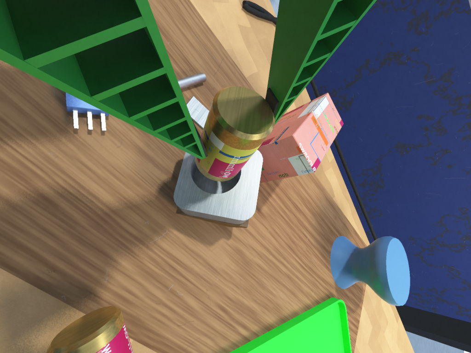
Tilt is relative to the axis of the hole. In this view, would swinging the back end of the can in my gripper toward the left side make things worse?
No
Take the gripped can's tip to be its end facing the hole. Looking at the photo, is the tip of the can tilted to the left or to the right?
To the left.
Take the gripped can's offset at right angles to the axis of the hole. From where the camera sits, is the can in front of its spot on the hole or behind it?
behind
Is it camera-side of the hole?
No.
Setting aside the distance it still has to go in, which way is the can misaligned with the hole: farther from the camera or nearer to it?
Farther
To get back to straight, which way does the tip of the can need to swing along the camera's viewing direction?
Away from the camera
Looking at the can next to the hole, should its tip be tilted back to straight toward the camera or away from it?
Its tip should be tilted back away from the camera.
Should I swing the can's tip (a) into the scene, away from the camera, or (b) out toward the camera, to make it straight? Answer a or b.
a
